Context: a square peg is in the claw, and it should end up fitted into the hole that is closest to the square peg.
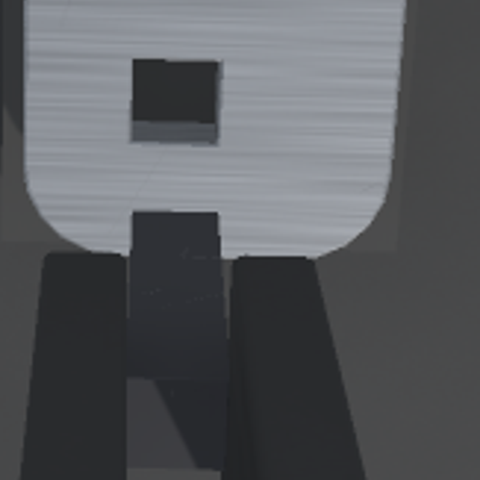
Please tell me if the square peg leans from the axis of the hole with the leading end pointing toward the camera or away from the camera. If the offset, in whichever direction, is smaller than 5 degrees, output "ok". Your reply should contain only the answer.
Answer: ok
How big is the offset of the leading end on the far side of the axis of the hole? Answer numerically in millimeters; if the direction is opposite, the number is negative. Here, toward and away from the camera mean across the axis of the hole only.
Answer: +6.3
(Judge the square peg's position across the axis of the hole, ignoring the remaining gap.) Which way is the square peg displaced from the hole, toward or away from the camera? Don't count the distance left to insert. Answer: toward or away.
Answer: away
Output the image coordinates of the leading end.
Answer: [173, 250]
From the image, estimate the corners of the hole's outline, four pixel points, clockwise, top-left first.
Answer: [133, 59], [221, 62], [217, 144], [130, 142]
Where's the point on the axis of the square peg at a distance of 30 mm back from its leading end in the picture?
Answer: [175, 407]
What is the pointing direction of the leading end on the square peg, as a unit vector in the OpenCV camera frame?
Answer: [0.02, -0.36, 0.93]
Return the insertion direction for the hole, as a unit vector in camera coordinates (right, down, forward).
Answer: [0.01, -0.36, 0.93]
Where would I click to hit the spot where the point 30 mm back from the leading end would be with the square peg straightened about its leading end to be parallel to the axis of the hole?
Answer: [180, 406]
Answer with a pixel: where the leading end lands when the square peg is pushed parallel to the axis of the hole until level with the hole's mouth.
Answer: [169, 159]
